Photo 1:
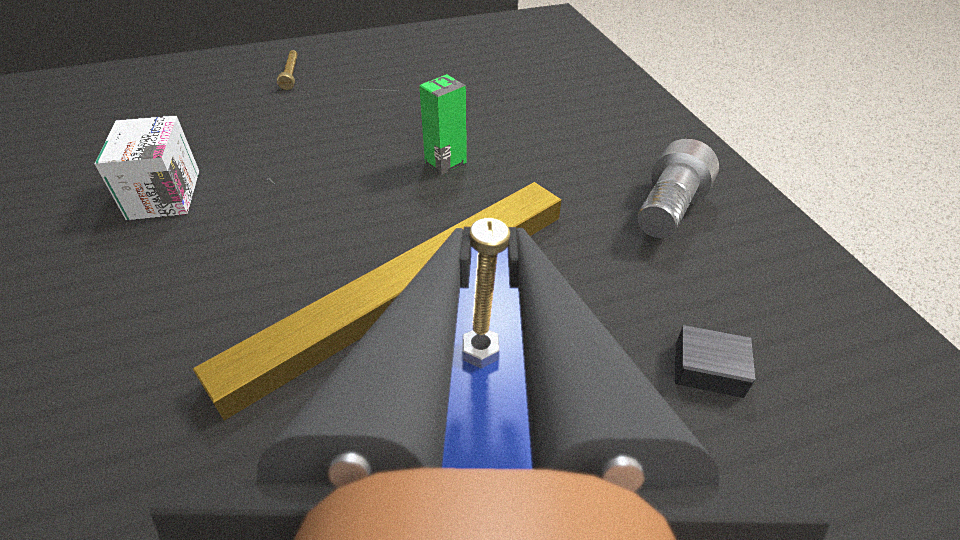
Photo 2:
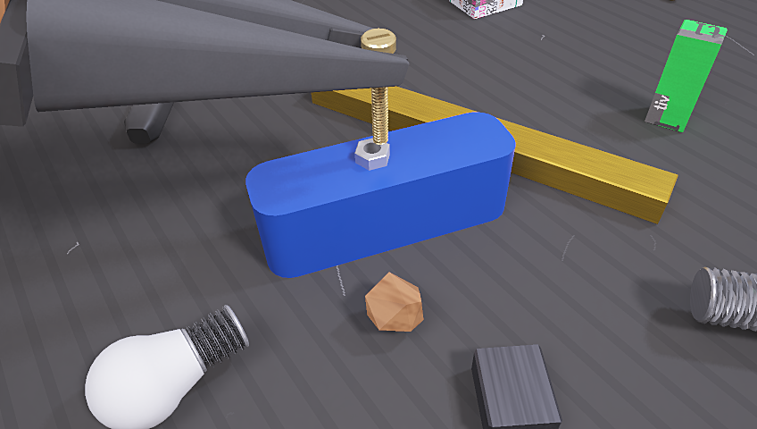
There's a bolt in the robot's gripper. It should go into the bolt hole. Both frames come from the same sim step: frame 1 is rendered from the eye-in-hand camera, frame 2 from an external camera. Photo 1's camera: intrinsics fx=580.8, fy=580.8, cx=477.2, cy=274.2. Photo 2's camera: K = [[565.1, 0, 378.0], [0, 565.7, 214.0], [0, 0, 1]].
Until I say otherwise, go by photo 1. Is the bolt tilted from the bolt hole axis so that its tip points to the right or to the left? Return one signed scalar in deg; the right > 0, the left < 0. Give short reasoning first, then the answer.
Tip at (480, 328)
30 mm back along its center line: (486, 265)
If it were straight, that would be at (481, 265)
The difference has a component of 5.2 px to the right
At about 3.33 px/mm, that's 5.2 / 3.33 = 1.6 mm
Its top leans asin(1.6 / 30) = 3° that way, so its tip points to the left
Answer: -3
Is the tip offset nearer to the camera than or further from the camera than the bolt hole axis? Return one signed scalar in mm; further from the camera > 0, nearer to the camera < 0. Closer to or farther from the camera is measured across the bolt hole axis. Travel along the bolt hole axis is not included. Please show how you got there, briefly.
Photo 1: tip at (480, 328), bolt hole at (480, 341)
Photo 2: tip at (380, 140), bolt hole at (372, 148)
Let g be the gap along the axis, d the offset away from photo 1's camera, and s the offset to the right in photo 1
s ≈ -0.1 mm
In photo 1 it looks 4.4 mm out along the axis: 0.61 g + 0.79 d = 4.4
In photo 2 it looks 3.3 mm across the axis (right is positive): 0.97 d + 0.25 s = 3.3
Solving: g = 2.8 mm, d = 3.4 mm
Answer: 3.4
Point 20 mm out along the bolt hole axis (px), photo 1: (481, 302)
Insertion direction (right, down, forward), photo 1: [0.00, 0.70, 0.71]
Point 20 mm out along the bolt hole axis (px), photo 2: (369, 104)
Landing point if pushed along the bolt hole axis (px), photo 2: (380, 146)
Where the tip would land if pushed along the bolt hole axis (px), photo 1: (480, 333)
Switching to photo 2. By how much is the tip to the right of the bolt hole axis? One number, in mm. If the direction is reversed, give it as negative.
3.3
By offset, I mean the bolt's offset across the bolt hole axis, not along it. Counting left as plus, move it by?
3.3 mm
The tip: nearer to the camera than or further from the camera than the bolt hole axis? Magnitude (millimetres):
Further, 1.0 mm
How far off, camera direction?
1.0 mm too far from the camera.
